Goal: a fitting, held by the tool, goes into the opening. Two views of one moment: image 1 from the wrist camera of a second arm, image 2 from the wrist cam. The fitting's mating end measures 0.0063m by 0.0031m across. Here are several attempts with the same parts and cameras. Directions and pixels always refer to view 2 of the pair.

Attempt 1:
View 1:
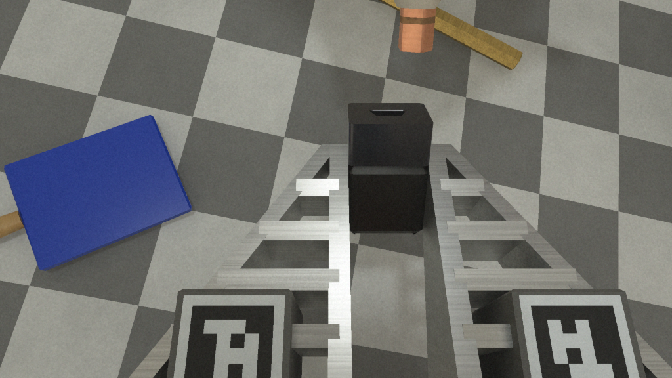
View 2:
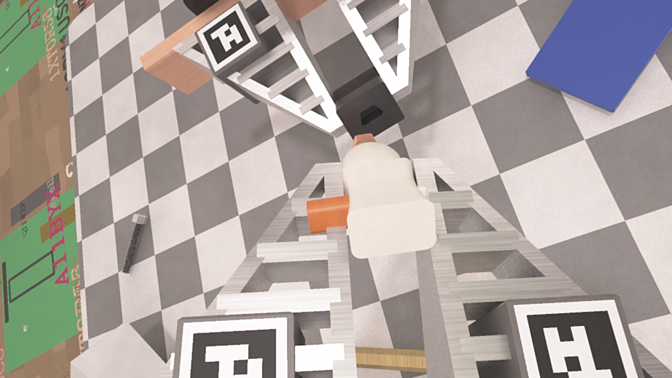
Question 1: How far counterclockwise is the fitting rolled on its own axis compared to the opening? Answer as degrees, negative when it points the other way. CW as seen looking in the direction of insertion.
-24

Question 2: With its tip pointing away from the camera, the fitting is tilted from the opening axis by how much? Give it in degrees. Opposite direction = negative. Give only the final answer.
-1

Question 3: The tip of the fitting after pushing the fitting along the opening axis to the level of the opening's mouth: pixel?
(360, 126)

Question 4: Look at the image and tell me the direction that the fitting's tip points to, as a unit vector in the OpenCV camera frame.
[-0.05, -0.43, 0.90]

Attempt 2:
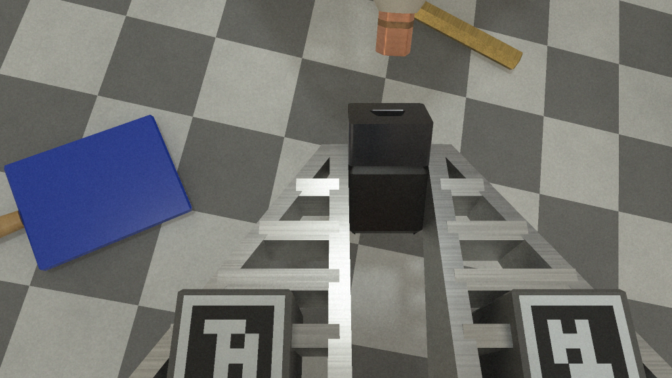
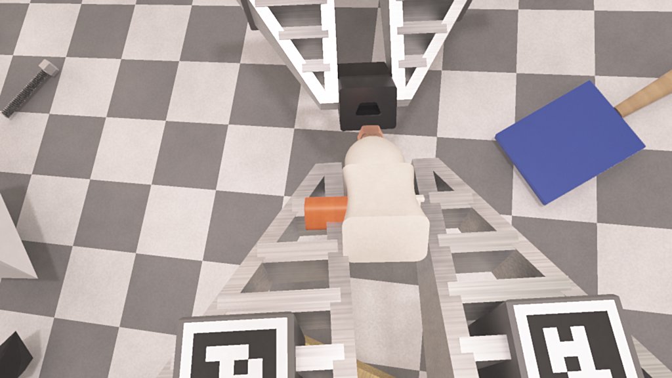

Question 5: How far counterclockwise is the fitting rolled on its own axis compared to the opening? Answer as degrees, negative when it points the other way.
0

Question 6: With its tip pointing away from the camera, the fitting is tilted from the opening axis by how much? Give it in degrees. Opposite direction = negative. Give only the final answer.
1

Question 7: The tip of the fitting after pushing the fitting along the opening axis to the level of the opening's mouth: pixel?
(366, 114)

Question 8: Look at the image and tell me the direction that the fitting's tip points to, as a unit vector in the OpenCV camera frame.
[0.01, -0.51, 0.86]

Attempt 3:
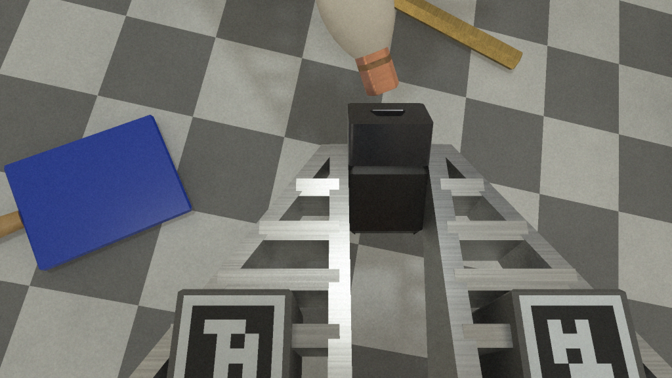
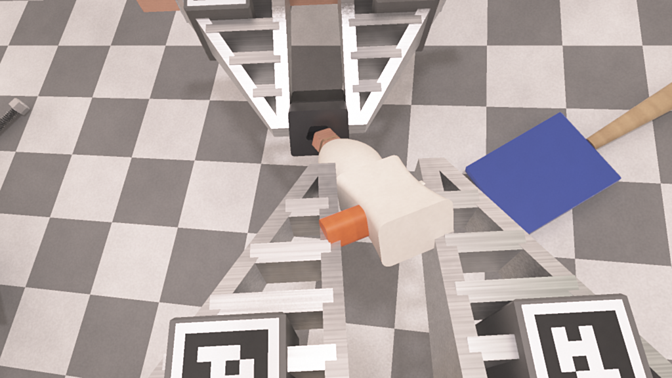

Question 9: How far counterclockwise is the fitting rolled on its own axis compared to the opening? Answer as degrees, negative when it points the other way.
8

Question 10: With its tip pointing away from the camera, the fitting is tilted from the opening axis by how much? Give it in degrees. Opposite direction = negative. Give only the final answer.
-6

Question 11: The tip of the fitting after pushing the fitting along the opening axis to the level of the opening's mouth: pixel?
(322, 130)

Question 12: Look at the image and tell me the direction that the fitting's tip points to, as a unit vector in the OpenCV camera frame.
[-0.38, -0.46, 0.80]
